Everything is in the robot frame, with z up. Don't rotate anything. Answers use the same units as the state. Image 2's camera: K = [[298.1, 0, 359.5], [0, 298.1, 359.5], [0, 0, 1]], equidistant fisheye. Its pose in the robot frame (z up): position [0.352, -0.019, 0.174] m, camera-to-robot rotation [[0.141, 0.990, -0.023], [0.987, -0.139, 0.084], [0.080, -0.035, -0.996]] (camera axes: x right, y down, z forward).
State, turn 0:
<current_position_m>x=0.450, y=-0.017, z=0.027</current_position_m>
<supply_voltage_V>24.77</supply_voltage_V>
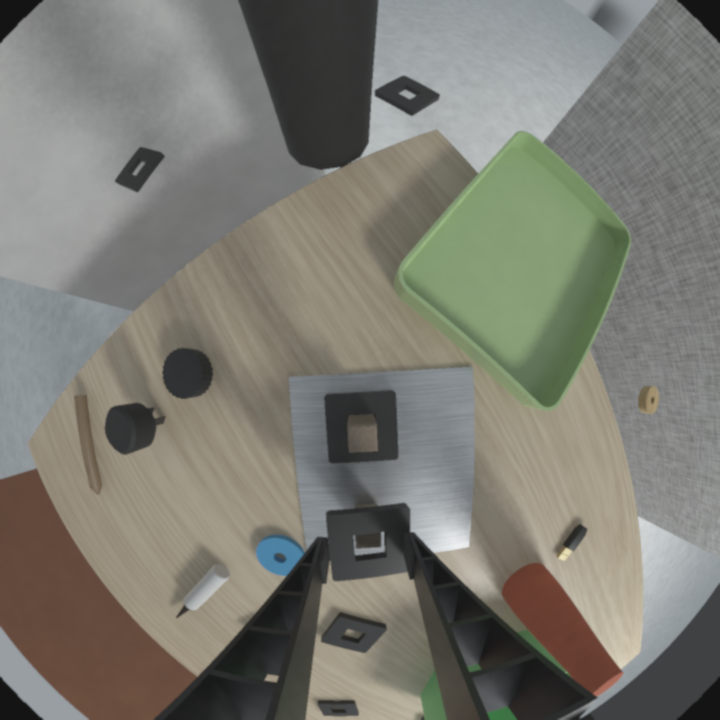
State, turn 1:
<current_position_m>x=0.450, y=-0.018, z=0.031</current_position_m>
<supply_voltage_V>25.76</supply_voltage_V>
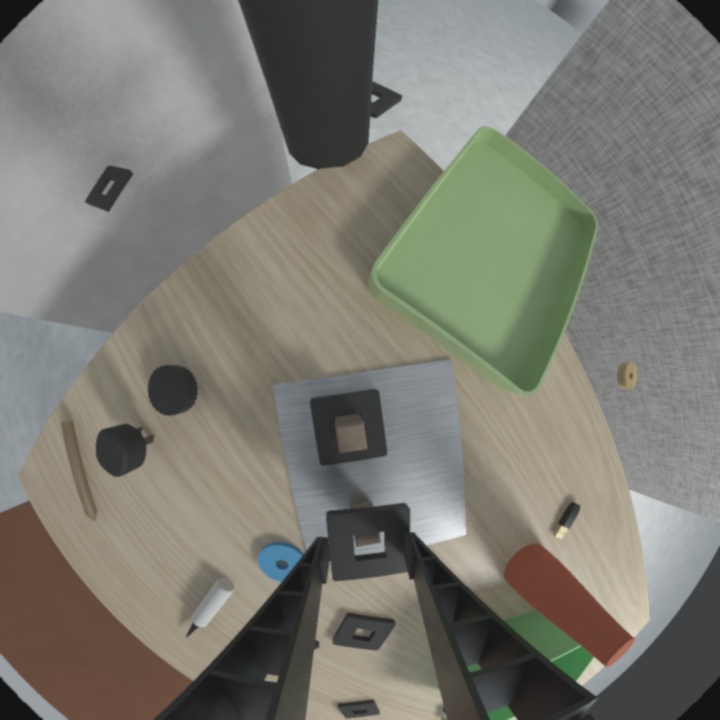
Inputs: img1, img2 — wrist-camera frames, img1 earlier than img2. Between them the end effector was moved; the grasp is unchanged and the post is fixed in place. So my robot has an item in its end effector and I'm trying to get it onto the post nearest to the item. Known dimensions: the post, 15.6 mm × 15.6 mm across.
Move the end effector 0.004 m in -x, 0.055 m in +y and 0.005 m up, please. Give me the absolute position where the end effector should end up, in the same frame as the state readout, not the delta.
x=0.446, y=0.037, z=0.036

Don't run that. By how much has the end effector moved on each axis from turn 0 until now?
x=0.000, y=-0.001, z=0.004

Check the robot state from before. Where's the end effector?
x=0.450, y=-0.018, z=0.031
